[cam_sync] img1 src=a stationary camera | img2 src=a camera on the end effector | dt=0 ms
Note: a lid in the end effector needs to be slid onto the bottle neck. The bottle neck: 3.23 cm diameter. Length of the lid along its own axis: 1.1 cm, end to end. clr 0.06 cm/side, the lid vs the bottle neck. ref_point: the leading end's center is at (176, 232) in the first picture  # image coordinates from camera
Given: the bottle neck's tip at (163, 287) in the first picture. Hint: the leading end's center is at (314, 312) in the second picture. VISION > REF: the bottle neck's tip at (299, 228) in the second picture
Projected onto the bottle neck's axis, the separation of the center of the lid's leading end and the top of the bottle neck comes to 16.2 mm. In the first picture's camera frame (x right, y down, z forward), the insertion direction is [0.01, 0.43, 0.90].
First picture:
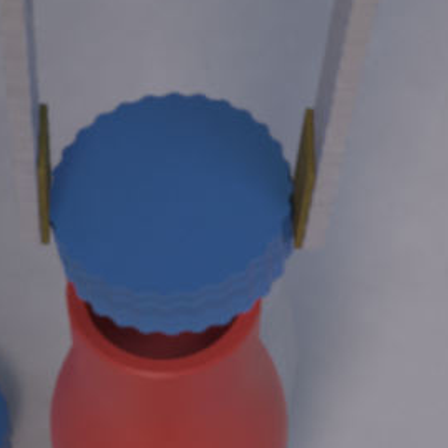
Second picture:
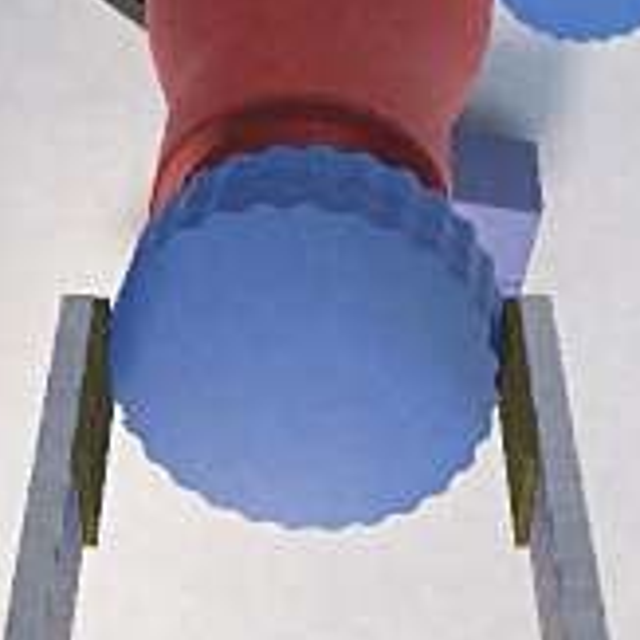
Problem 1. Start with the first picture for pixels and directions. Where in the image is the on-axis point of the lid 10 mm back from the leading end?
(170, 194)

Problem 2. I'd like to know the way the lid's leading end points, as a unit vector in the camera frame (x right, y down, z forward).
[0.09, 0.49, 0.87]

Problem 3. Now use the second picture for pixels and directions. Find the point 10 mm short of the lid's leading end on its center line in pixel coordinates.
(301, 370)

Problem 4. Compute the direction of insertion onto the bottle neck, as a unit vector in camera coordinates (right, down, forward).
[0.05, -0.62, 0.78]

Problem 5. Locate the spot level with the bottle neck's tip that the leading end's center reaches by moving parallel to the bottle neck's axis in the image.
(320, 220)

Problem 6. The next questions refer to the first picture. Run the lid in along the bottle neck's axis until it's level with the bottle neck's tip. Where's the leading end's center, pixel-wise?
(177, 282)

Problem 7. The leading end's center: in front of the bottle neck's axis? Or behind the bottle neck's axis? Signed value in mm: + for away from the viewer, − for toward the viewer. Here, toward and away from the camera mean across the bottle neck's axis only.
1.0

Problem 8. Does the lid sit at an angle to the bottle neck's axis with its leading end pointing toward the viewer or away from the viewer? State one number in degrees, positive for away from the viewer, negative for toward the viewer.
-4

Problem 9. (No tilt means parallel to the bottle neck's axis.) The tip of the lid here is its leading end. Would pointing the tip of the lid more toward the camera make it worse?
Yes

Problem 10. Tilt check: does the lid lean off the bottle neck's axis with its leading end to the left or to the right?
Right

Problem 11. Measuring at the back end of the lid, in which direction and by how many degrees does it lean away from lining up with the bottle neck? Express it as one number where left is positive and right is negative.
+5°

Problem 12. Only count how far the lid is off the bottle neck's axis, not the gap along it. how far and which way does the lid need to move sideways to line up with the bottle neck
2.3 mm left

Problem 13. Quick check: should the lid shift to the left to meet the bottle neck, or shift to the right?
It should shift to the left.
